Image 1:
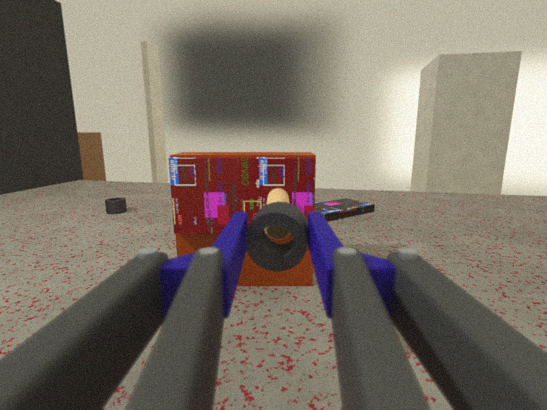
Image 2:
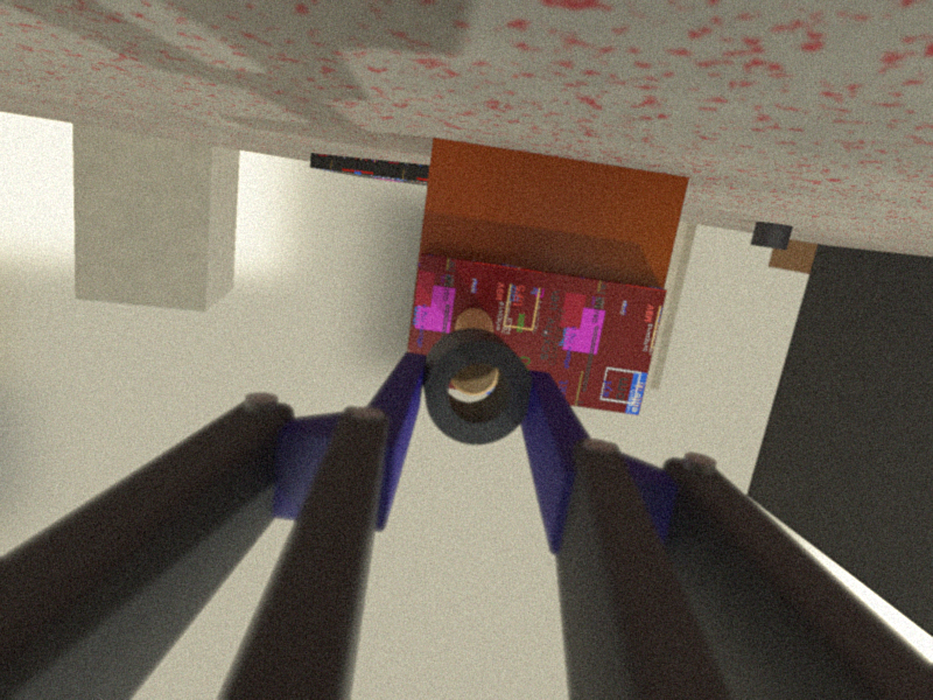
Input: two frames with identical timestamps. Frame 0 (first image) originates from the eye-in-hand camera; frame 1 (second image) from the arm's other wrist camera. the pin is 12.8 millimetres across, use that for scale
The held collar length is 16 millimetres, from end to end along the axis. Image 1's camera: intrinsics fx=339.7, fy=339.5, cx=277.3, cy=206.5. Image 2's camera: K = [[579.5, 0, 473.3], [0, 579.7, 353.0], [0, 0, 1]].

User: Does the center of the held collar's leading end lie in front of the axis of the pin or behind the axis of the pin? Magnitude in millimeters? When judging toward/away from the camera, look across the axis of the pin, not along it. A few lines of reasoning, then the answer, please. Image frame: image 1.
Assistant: Image 1: leading end at (280,228), pin at (278,226)
Image 2: leading end at (470,375), pin at (474,372)
Let g be the gap along the axis, d the offset away from image 1's camera, and s the offset to the right in image 1
s ≈ 0.9 mm
In image 1 it looks 0.9 mm out along the axis: 0.28 g + 0.96 d - 0.01 s = 0.9
In image 2 it looks 0.6 mm out along the axis: 0.27 g - 0.95 d - 0.12 s = 0.6
Solving: g = 2.9 mm, d = 0.1 mm
So: Behind, 0.1 mm
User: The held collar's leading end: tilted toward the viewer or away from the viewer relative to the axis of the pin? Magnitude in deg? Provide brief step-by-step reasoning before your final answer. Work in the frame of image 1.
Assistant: If it were straight, the held collar would be seen about 17° from end-on
It's seen about 20° from end-on
Its back end leans 20 - 17 = 3° away from the viewer, so its leading end points toward the viewer
So: Toward, 3°
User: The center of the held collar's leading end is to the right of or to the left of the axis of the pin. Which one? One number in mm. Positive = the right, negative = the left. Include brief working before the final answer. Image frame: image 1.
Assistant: Leading end at (280,228), pin at (278,226)
Gap along the axis ≈ 3.1 mm
Pushed straight on, it lands at (280,226)
Its miss has a component of 2.1 px to the right
Scale that way ≈ 2.33 px/mm
Offset = 2.1 / 2.33 = 0.9 mm
So: 0.9
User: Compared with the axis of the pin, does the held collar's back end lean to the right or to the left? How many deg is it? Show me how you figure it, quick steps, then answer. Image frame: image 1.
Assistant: Leading end at (280,228)
10 mm back along its center line: (277,236)
If it were straight, that would be at (280,235)
The difference has a component of 3.0 px to the left
At about 2.55 px/mm, that's 3.0 / 2.55 = 1.2 mm
Its back end leans asin(1.2 / 10) = 7° that way, so its leading end points to the right
So: Left, 7°
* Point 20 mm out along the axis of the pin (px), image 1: (278,241)
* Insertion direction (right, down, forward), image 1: [0.00, -0.22, 0.97]
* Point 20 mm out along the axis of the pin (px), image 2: (473,397)
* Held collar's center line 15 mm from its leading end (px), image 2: (478,392)
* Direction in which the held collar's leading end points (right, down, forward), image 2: [-0.12, -0.21, 0.97]
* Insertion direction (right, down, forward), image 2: [0.00, -0.24, 0.97]
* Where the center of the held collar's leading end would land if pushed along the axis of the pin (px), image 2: (470,371)
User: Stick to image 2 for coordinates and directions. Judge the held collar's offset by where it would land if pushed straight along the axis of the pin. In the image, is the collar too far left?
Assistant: Yes
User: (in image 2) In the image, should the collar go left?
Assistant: No
